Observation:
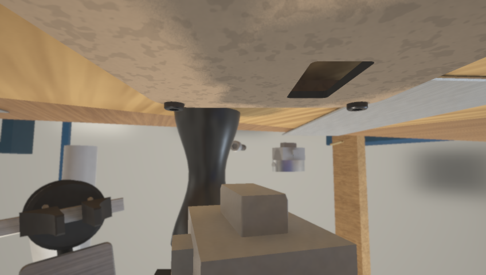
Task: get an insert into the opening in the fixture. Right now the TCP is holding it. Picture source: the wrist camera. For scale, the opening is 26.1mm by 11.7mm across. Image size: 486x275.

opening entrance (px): (320, 84)
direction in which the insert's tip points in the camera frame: [0.00, -1.00, 0.09]
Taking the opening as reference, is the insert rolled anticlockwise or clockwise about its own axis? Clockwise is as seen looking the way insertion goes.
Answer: clockwise
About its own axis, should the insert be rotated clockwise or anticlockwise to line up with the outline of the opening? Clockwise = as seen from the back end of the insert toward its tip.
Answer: anticlockwise
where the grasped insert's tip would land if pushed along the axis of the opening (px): (248, 92)
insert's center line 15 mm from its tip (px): (248, 249)
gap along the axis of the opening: 25.1 mm
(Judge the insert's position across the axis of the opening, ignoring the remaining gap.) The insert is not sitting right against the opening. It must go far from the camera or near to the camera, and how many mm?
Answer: Near to the camera, by 4.4 mm.
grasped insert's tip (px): (248, 188)
